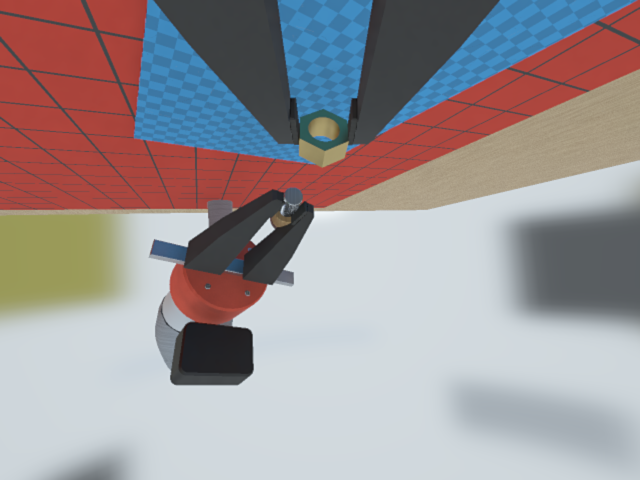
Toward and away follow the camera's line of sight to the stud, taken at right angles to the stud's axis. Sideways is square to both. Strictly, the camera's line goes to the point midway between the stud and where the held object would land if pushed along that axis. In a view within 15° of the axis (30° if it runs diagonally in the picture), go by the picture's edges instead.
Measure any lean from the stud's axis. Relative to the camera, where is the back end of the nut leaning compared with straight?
Away from the camera
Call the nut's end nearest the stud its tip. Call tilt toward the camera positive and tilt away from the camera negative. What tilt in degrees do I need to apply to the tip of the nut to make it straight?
-9°
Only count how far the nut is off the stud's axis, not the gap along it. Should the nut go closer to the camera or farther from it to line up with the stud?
Closer
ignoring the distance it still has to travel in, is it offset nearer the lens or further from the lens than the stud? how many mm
further from the lens, 5 mm
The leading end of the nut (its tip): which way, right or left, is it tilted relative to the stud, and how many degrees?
Right, 13°
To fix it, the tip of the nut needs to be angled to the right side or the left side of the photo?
It needs to be angled to the left side.
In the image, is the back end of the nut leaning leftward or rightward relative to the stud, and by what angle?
Leftward, 13°
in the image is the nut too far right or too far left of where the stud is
too far right
